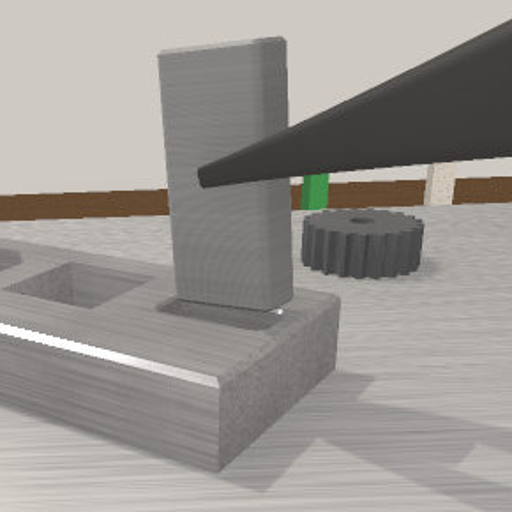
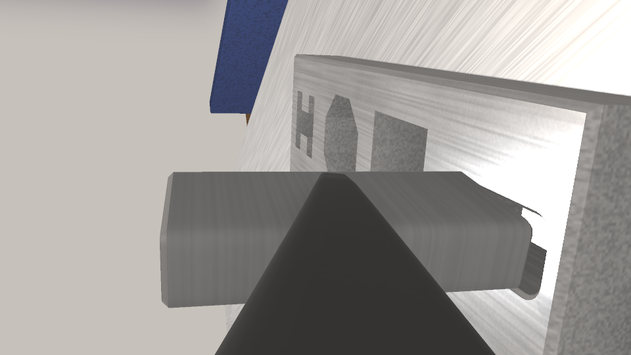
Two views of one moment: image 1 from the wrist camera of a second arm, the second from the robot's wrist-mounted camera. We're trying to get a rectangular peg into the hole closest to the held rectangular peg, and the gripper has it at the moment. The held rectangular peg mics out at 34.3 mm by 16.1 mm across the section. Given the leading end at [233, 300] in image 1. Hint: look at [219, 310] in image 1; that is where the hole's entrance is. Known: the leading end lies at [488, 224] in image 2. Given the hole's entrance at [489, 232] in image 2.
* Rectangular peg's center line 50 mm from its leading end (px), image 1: [224, 131]
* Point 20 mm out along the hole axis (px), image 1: [221, 246]
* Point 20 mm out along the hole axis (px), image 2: [416, 237]
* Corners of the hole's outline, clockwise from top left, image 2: [453, 176], [548, 221], [534, 302], [445, 240]
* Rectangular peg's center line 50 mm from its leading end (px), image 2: [278, 229]
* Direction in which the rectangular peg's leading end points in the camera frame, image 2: [0.98, 0.00, 0.22]
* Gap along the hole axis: 2.8 mm
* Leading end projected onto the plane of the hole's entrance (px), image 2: [498, 223]
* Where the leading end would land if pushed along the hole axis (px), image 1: [233, 309]
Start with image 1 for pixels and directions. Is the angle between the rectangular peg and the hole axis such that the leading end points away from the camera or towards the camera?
Towards
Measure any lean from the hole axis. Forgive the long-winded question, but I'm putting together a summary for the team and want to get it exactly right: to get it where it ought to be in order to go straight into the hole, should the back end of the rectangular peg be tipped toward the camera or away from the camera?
Toward
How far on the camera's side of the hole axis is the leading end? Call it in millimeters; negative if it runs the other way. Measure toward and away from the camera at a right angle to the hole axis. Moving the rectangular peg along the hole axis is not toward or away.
-1.5
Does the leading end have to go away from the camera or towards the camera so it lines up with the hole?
Towards
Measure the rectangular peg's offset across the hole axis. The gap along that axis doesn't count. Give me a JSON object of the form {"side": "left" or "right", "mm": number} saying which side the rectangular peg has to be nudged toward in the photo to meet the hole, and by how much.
{"side": "left", "mm": 4.1}
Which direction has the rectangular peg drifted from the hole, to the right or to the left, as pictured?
It has drifted to the right.
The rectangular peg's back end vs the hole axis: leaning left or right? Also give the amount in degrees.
Left, 4.4°
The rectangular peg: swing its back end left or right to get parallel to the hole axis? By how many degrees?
Right, 4.4°
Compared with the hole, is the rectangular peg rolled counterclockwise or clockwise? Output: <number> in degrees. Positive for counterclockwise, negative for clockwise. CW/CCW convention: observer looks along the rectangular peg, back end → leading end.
-5.2
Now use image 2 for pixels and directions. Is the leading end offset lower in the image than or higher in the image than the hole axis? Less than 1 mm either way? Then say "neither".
Higher
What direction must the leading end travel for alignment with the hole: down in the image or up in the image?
Down
